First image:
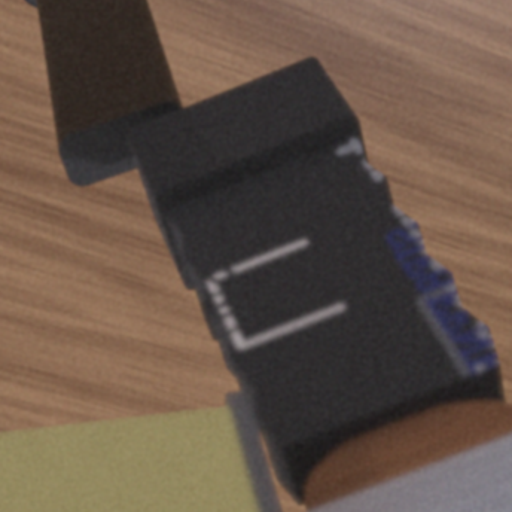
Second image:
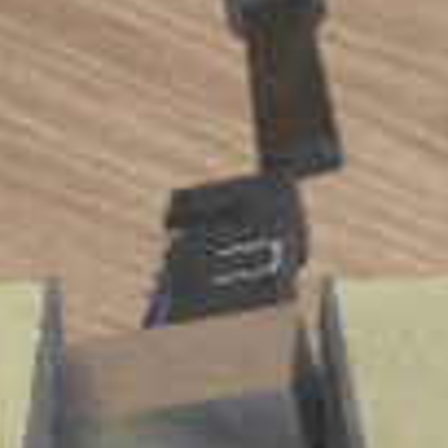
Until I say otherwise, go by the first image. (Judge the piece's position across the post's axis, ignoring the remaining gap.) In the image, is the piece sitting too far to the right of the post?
Yes
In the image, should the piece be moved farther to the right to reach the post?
No
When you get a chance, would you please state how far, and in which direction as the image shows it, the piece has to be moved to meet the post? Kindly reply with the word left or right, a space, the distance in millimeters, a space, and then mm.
left 8.4 mm
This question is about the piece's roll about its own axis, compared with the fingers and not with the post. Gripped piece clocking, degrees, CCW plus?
+14°
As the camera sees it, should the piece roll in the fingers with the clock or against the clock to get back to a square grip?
with the clock
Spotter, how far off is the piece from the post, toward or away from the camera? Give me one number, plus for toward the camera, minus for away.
+0.8 mm
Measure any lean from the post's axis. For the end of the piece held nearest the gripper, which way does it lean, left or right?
right
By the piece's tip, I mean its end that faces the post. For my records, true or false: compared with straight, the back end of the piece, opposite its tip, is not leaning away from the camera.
False
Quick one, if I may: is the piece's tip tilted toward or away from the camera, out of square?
Toward
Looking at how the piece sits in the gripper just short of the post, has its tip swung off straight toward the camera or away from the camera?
Its tip has swung 9° toward the camera.
